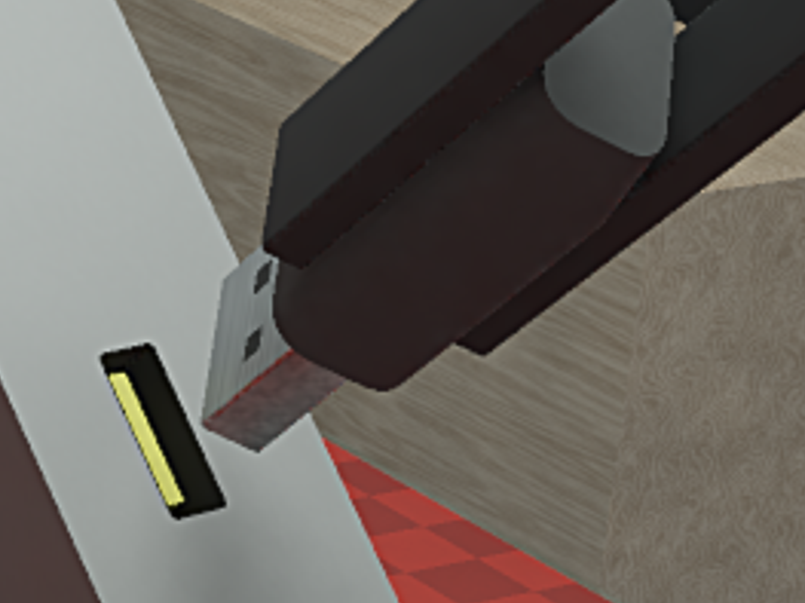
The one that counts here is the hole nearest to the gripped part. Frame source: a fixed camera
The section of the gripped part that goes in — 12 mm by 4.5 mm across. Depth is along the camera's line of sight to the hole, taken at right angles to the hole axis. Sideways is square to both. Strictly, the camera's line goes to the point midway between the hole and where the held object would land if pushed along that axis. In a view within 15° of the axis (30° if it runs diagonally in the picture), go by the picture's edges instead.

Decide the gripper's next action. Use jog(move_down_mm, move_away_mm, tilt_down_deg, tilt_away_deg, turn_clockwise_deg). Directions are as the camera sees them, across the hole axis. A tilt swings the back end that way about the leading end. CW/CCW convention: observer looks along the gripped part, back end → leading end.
jog(0.0, 0.0, 0, -1, -37)
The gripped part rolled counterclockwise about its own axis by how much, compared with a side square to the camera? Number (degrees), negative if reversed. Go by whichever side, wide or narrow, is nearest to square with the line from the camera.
32
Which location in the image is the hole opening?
(162, 430)
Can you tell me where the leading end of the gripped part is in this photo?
(239, 366)
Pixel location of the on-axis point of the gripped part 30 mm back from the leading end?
(520, 126)
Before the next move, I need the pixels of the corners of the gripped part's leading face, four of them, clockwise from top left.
(221, 278), (279, 306), (257, 456), (197, 428)
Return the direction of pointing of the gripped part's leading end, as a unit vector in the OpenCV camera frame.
[-0.44, 0.39, 0.81]
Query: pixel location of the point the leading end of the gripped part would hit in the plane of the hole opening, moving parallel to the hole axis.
(162, 430)
